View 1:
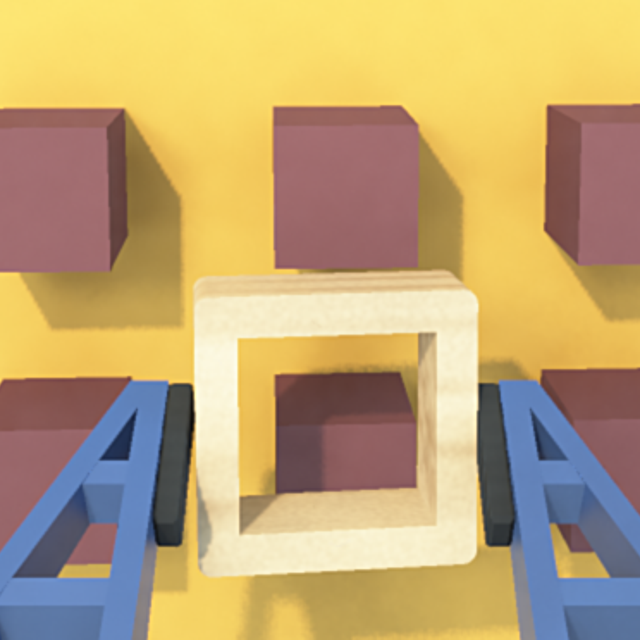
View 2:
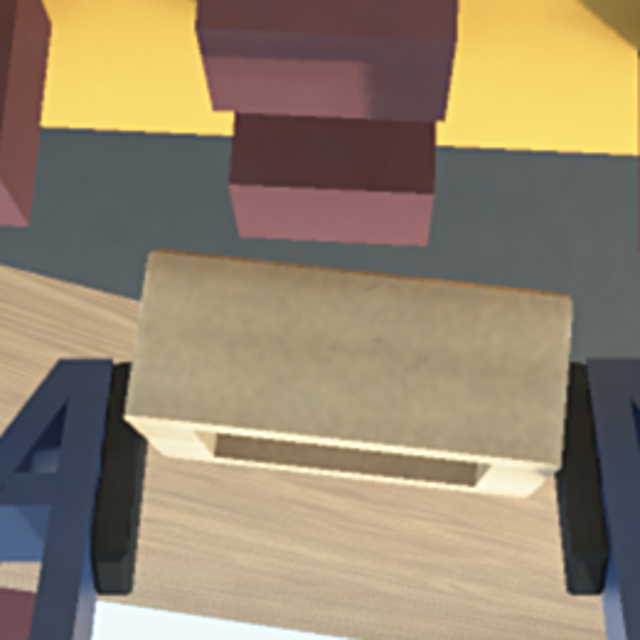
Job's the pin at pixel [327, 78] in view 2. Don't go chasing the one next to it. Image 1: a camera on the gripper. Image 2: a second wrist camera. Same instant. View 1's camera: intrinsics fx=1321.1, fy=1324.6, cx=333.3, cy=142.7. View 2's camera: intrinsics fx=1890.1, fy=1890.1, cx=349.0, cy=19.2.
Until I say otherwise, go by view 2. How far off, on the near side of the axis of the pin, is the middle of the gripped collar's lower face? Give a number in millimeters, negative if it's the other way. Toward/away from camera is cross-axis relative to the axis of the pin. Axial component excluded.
-15
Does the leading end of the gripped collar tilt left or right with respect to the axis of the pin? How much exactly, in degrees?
Right, 4°
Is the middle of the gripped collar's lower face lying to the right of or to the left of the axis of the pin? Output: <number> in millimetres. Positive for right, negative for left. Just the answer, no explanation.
3
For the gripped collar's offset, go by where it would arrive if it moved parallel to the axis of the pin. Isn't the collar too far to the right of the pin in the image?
Yes
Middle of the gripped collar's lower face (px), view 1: (326, 401)
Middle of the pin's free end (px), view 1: (346, 491)
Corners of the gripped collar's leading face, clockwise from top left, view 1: (193, 276), (455, 269), (454, 522), (197, 535)
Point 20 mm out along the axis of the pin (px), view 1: (358, 572)
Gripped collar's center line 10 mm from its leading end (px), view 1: (337, 431)
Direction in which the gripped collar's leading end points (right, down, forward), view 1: [-0.11, -0.09, 0.99]
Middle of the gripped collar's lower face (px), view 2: (360, 306)
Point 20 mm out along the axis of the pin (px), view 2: (309, 384)
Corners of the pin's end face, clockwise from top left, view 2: (194, 28), (457, 40), (445, 122), (212, 111)
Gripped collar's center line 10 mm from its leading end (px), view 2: (344, 450)
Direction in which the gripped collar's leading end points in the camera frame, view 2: [0.11, -0.94, 0.31]
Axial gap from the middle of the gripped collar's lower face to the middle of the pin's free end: 12 mm
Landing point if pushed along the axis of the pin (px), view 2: (367, 148)
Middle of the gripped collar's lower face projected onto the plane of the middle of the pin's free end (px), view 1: (321, 367)
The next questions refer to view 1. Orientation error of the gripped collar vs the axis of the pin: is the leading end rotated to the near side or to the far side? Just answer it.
Far side
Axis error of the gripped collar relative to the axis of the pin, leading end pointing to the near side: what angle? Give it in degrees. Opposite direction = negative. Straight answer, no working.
-2
